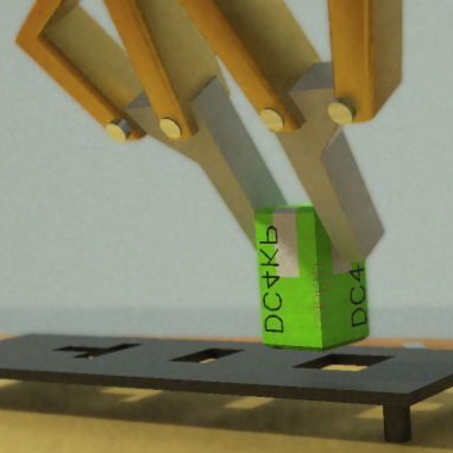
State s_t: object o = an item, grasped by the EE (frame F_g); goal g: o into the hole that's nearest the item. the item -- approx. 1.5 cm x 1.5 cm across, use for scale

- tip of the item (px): [317, 344]
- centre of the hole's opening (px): [343, 361]
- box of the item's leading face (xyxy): [271, 337, 362, 351]
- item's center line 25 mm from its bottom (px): [309, 217]
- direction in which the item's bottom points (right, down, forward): [0.06, 1.00, 0.08]
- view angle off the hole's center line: 80°
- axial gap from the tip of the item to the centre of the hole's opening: 5.3 mm
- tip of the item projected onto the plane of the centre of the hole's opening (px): [318, 370]

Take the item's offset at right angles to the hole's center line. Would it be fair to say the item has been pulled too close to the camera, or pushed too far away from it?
pulled

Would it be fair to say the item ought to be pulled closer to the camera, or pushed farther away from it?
pushed

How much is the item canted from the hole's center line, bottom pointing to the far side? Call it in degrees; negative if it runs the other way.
0

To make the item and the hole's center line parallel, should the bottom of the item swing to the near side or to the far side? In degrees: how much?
0°

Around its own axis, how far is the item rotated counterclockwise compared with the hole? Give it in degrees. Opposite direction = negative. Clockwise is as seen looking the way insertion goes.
-6
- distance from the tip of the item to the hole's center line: 9.5 mm
